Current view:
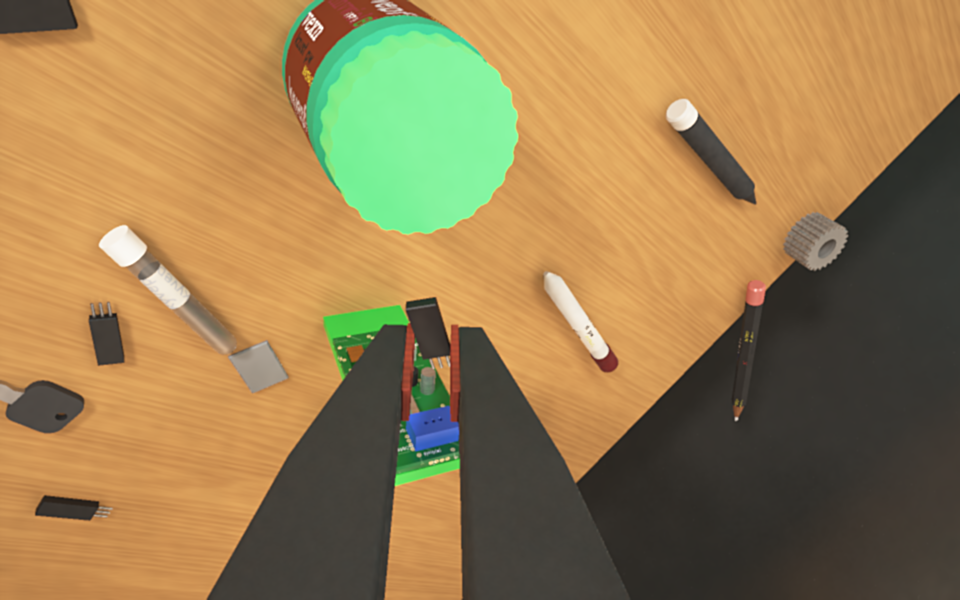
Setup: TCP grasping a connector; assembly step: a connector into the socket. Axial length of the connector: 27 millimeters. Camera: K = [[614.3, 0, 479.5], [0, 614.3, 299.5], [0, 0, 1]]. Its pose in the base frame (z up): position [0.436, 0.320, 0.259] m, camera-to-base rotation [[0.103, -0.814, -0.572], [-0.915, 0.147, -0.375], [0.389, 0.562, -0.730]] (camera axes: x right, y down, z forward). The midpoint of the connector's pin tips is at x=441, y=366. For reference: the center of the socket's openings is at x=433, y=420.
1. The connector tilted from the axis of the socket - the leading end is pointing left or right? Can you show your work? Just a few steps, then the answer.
Leading end at x=441, y=366
20 mm back along its center line: x=426, y=320
If it were straight, that would be at x=446, y=314
The difference has a component of 19.1 px left
At about 3.51 px/mm, that's 19.1 / 3.51 = 5.4 mm
Its rear end leans asin(5.4 / 20) = 16° that way, so its leading end points right
Final answer: Right

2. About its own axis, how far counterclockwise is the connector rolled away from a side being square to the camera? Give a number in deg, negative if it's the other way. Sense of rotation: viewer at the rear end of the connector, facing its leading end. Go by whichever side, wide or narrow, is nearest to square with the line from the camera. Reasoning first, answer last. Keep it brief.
Across its leading end, its midline runs from x=431, y=368 to x=451, y=365
Square to the camera, that would run from x=432, y=369 to x=450, y=363
So it's rolled about 14° clockwise
Final answer: -14

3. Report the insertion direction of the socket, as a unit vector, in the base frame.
[-1.00, 0.00, 0.00]

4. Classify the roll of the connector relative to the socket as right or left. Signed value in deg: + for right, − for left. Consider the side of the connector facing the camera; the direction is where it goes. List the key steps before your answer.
Across its leading end, its midline runs from x=431, y=368 to x=451, y=365
Matched to the socket, that would run from x=432, y=370 to x=450, y=362
So it's rolled about 21° left
Final answer: -21

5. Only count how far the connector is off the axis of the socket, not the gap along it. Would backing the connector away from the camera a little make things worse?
No

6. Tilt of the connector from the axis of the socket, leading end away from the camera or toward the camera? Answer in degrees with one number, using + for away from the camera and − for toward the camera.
8

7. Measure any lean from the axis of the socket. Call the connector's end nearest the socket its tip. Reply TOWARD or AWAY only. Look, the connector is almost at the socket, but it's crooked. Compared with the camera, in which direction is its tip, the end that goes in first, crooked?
AWAY

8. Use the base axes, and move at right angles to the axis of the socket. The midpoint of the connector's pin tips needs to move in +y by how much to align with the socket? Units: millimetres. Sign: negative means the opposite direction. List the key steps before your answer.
Move right ≈ -1.2 mm, along [0.00, -0.92, 0.40]
Move away from the camera ≈ 2.6 mm, along [0.00, -0.40, -0.92]
y: -1.2 × -0.92 + 2.6 × -0.4 = 0.1 mm
Final answer: 0.1

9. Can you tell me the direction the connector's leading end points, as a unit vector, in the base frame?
[-0.95, -0.30, -0.01]

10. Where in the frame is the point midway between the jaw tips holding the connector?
x=432, y=338

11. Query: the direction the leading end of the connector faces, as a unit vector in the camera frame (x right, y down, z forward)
[0.17, 0.72, 0.67]

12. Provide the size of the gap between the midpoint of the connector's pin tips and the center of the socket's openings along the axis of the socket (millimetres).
26.5

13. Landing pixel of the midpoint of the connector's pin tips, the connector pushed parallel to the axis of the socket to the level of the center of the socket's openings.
x=436, y=427

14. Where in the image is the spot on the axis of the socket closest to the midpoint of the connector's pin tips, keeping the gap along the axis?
x=438, y=360
